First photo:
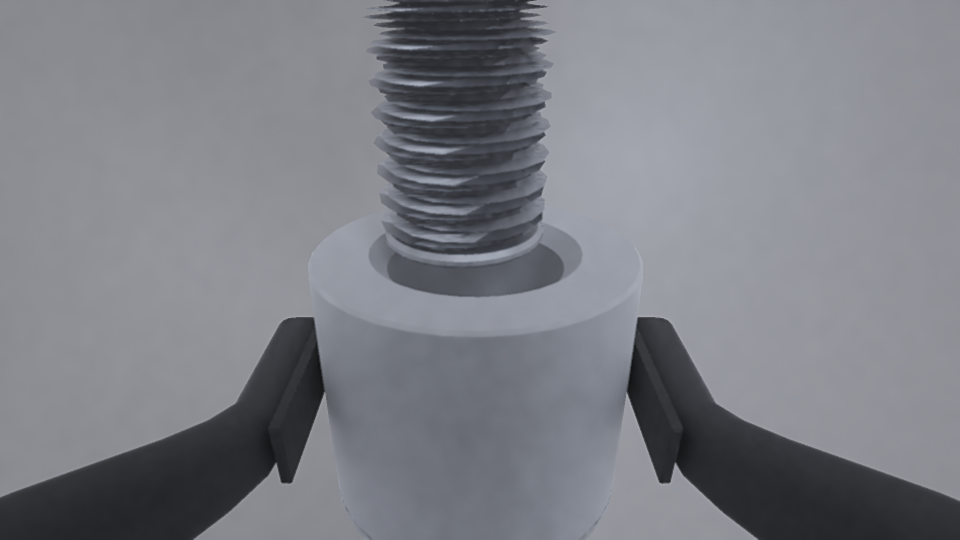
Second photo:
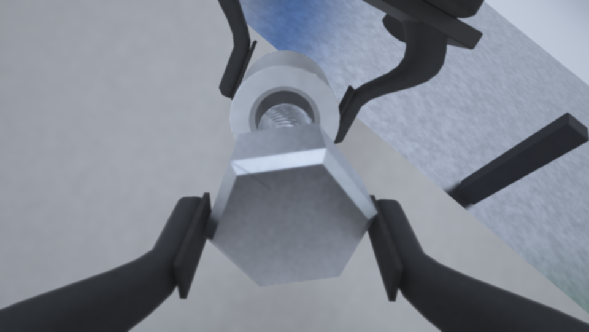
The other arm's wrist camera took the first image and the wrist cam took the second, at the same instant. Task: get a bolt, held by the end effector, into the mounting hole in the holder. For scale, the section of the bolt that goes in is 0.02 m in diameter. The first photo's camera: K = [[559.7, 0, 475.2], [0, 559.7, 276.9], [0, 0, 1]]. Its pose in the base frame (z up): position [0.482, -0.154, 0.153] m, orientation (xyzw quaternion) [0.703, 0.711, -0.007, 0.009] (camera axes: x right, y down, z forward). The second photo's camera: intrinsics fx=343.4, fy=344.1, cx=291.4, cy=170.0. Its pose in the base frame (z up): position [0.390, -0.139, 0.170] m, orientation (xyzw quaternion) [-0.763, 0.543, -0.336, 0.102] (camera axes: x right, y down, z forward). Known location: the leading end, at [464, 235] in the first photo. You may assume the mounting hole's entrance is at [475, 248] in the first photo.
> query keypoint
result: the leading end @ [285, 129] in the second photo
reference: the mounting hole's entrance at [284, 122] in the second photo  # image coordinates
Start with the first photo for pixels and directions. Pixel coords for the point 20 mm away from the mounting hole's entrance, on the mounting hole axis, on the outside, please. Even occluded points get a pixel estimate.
[475, 73]

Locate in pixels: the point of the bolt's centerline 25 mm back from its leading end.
[459, 12]

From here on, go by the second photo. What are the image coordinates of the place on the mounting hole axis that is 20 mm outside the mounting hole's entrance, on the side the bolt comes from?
[283, 144]

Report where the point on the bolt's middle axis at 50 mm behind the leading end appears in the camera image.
[288, 201]

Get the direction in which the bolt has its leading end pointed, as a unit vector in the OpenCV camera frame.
[-0.03, -0.44, 0.90]

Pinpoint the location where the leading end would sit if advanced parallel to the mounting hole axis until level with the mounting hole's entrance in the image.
[285, 128]

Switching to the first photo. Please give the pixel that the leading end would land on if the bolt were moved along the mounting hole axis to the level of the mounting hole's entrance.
[464, 241]

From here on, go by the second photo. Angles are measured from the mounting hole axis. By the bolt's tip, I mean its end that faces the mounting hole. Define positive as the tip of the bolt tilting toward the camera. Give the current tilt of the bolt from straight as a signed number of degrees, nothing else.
-2

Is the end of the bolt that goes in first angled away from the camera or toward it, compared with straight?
away

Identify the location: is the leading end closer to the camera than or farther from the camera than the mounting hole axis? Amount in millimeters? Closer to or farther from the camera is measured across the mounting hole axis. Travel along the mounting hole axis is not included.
farther, 2.4 mm

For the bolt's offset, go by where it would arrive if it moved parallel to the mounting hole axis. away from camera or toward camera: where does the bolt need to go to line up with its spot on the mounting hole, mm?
toward camera, 2.4 mm

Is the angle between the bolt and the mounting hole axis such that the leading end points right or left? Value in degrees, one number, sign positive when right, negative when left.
-1

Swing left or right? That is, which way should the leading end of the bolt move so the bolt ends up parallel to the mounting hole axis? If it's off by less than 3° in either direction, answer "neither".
neither

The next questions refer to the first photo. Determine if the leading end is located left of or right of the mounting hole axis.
left

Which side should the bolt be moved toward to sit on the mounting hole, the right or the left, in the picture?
right
